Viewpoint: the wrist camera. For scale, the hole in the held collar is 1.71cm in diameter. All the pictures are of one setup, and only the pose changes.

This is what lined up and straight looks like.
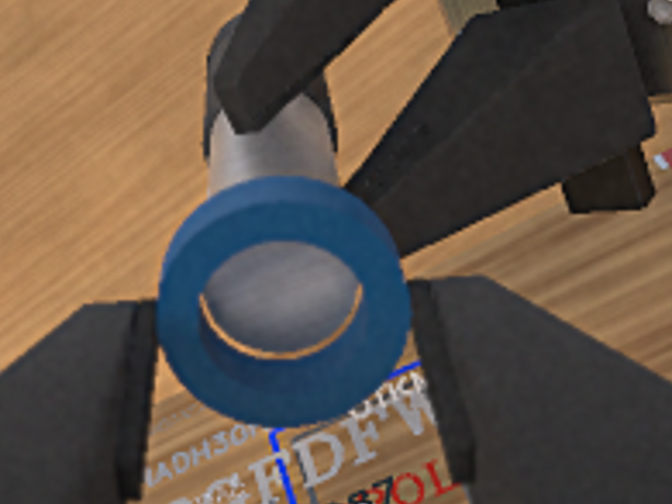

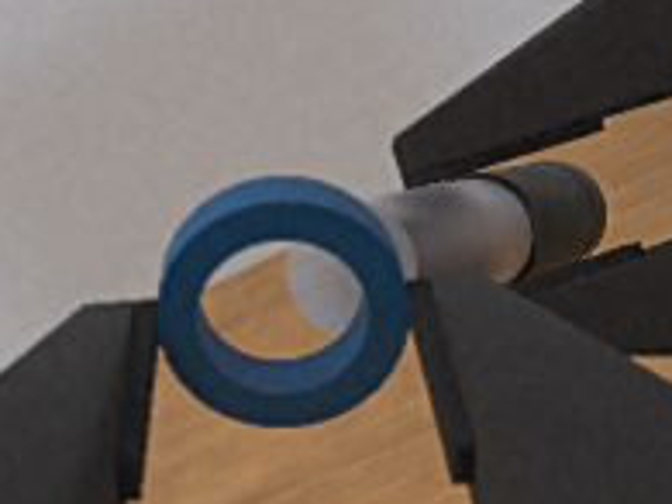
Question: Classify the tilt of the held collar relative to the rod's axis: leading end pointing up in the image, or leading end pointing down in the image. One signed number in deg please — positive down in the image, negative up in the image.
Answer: -25
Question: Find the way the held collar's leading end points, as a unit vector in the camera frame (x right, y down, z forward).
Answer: [0.08, -0.45, 0.89]

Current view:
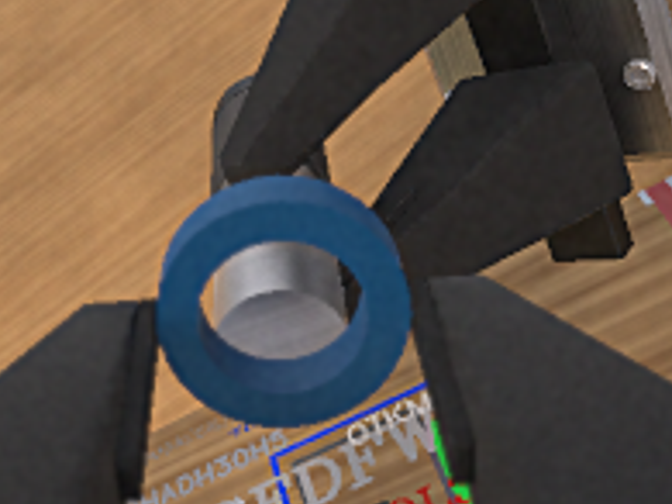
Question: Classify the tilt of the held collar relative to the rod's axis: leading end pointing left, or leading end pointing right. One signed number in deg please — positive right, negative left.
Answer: 0
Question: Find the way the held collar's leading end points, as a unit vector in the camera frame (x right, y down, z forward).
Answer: [0.08, -0.45, 0.89]

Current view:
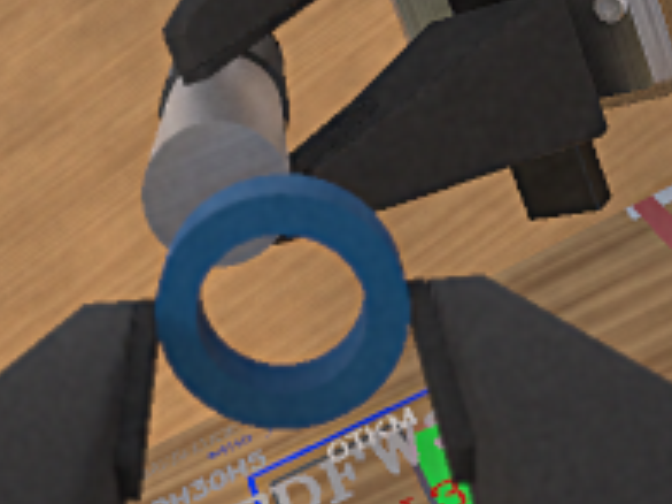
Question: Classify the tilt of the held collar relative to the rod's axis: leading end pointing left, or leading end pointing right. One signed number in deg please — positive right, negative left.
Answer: 2
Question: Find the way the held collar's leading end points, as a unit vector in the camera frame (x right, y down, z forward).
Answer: [0.13, -0.37, 0.92]
